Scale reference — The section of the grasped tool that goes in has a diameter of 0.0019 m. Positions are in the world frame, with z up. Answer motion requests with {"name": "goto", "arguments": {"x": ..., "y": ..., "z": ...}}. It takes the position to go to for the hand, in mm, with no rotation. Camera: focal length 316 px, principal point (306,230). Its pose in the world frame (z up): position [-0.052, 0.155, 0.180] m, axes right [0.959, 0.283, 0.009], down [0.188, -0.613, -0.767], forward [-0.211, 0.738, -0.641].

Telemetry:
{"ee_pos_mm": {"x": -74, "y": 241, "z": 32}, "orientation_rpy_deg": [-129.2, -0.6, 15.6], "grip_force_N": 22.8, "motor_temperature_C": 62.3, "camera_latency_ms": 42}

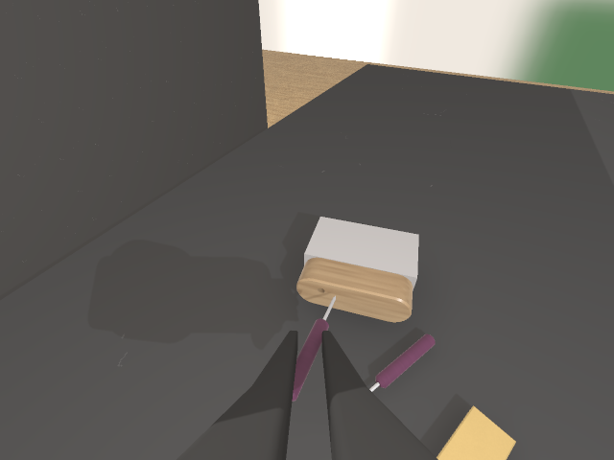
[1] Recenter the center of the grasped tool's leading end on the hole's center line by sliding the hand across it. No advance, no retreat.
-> {"name": "goto", "arguments": {"x": -84, "y": 241, "z": 28}}

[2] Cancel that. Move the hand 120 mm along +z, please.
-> {"name": "goto", "arguments": {"x": -74, "y": 241, "z": 152}}
